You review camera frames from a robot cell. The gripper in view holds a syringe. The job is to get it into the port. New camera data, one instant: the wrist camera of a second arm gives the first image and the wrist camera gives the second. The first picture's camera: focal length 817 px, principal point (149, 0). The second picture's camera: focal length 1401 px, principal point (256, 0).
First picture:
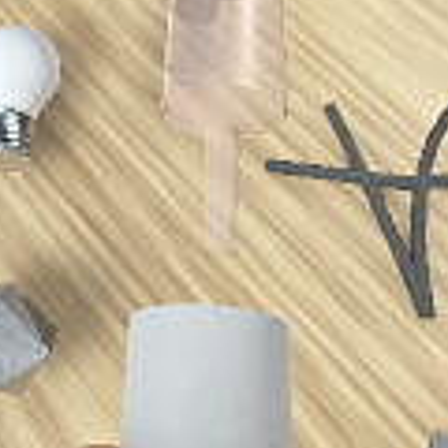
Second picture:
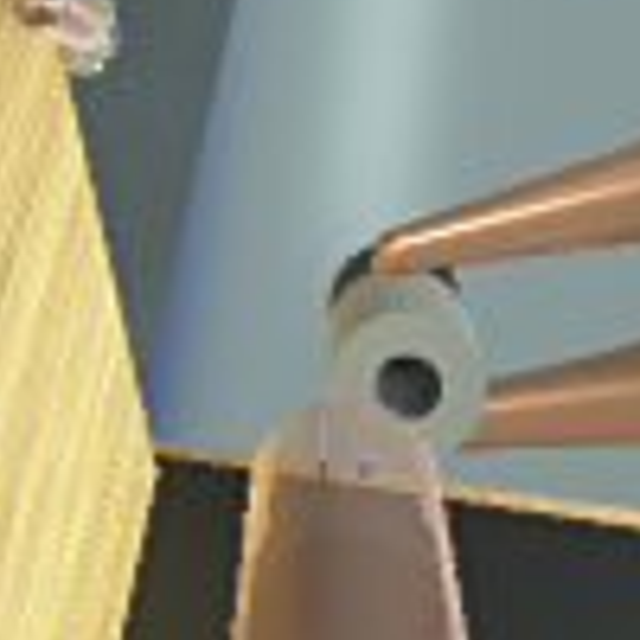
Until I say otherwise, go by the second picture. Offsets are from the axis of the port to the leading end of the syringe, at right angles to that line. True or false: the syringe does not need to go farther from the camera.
False
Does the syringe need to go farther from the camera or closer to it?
Farther from the camera, by 3.1 mm.
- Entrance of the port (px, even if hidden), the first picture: (209, 323)
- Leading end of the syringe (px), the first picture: (222, 252)
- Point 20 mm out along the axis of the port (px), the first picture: (213, 168)
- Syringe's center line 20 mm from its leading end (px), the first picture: (224, 119)
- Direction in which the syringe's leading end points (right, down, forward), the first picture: [-0.07, 0.83, -0.55]
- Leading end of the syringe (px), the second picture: (342, 404)
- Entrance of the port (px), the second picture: (407, 387)
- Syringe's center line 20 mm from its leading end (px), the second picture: (344, 482)
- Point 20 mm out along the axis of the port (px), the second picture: (418, 457)
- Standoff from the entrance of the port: 11.3 mm
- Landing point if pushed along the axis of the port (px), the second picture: (341, 368)
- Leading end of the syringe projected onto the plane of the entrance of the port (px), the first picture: (220, 339)
